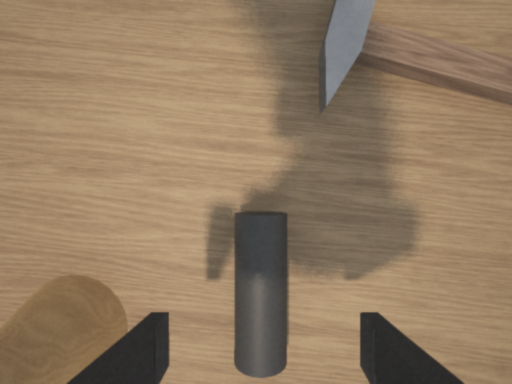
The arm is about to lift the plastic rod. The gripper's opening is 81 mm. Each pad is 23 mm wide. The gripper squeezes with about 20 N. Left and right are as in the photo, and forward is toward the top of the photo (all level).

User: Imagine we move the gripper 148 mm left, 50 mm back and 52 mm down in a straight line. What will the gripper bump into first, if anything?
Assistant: The cone
